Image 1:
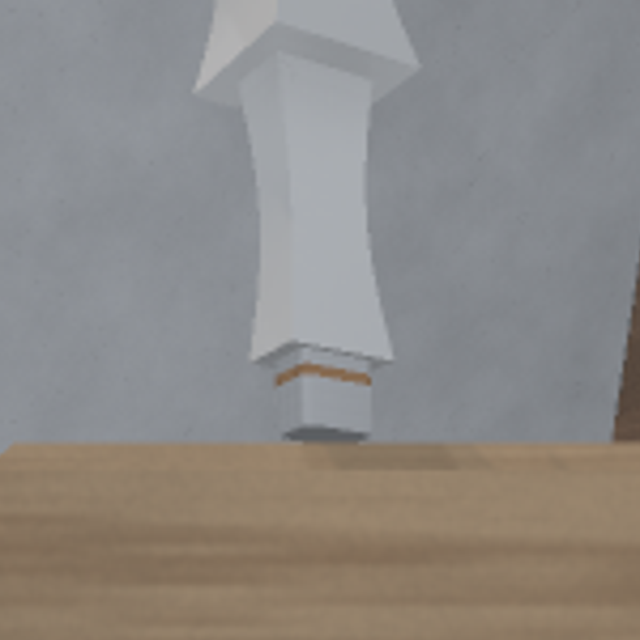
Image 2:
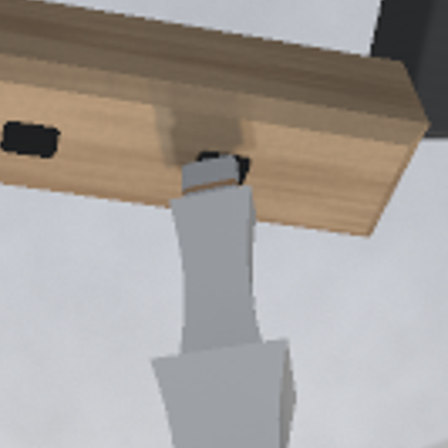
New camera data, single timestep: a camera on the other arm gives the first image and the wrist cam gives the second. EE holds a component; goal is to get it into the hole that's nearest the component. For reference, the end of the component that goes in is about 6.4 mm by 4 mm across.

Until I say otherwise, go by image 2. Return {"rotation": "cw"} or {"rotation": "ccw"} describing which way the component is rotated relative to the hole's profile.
{"rotation": "ccw"}

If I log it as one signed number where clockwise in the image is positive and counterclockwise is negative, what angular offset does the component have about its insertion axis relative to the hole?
-27°

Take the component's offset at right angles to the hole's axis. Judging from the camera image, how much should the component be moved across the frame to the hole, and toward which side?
1.3 mm toward the right

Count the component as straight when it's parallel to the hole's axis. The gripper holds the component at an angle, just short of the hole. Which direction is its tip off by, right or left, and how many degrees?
Right, 5 degrees

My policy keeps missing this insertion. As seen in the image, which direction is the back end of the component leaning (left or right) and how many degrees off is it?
Left, 5 degrees

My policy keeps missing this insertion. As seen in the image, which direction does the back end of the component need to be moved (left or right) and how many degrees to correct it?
Right, 5 degrees

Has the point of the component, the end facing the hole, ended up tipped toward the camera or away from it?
Toward the camera

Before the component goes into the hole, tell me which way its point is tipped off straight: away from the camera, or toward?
Toward

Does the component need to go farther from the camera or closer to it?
Farther from the camera, by 0.9 mm.
